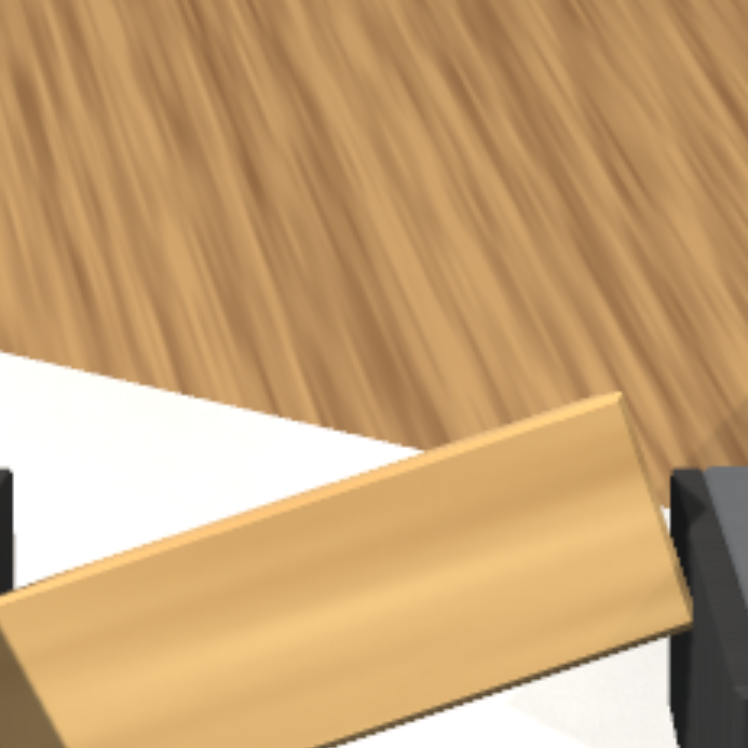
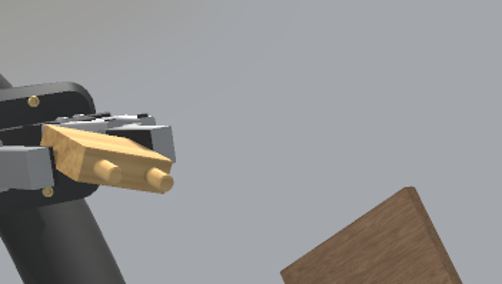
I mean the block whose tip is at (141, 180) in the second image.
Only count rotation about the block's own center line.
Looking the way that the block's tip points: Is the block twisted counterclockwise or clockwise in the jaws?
counterclockwise
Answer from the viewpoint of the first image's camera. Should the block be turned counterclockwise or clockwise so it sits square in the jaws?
clockwise
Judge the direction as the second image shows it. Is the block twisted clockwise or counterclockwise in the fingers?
clockwise
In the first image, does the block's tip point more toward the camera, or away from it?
away
